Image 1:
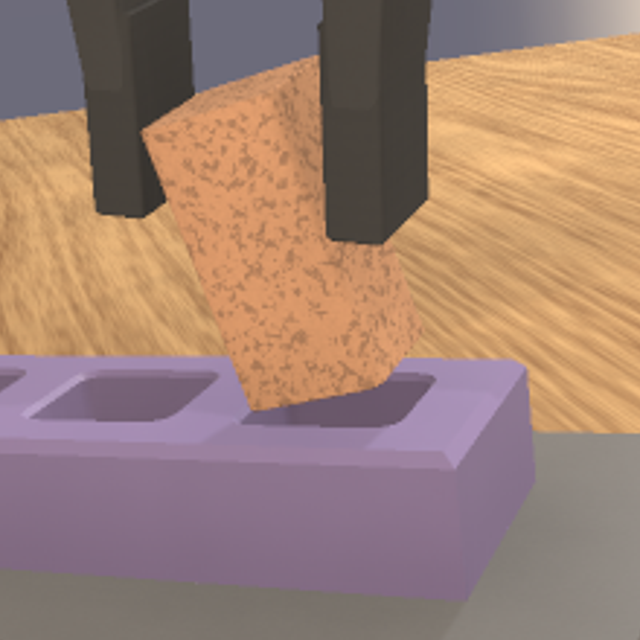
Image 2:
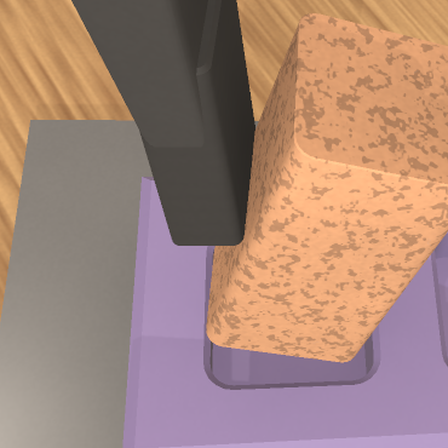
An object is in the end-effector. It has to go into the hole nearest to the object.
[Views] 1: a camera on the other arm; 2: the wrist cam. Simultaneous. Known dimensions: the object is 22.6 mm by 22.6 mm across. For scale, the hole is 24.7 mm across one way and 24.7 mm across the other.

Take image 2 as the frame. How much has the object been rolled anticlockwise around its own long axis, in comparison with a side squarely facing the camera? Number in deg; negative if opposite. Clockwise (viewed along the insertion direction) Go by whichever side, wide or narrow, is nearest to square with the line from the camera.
23
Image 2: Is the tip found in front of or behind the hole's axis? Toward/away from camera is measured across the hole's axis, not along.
Behind
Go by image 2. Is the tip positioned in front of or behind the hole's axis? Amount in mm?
1 mm behind
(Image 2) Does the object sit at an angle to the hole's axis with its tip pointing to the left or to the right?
Left
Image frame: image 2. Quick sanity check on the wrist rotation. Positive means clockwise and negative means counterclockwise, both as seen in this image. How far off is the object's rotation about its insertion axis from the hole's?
5°
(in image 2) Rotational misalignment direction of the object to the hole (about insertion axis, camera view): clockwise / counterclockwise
clockwise
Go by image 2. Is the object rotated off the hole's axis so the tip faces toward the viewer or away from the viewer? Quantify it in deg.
7° toward
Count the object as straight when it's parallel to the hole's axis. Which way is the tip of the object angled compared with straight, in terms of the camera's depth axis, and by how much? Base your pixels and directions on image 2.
Toward the camera, 7°
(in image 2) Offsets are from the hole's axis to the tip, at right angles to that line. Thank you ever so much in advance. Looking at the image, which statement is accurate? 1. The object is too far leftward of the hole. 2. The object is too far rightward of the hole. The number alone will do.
1
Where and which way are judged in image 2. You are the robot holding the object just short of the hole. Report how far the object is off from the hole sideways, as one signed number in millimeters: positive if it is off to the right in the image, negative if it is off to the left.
-1 mm
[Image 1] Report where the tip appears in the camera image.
[338, 370]
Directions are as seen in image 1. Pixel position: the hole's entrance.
[335, 398]
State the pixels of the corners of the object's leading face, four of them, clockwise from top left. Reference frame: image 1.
[301, 354], [429, 327], [380, 388], [245, 414]
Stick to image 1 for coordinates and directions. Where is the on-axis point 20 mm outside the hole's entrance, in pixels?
[322, 271]
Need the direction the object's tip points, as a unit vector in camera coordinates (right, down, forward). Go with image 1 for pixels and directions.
[0.37, 0.91, 0.17]
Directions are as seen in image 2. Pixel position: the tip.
[285, 286]
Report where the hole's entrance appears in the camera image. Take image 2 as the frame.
[292, 303]
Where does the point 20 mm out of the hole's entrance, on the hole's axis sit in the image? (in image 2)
[298, 246]
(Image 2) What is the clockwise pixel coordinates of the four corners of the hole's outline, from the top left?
[213, 233], [365, 231], [376, 377], [209, 384]
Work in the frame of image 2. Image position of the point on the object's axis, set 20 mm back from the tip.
[325, 215]
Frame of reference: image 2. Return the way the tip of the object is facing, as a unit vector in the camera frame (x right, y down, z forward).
[-0.36, 0.60, 0.71]
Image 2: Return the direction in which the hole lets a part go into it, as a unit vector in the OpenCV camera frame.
[-0.14, 0.54, 0.83]
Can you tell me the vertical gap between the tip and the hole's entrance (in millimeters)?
5
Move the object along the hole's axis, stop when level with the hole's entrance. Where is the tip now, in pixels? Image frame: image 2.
[284, 298]
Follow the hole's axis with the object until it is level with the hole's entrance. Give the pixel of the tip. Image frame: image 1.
[341, 399]
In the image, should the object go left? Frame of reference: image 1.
Yes
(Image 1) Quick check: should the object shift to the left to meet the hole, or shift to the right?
It should shift to the left.
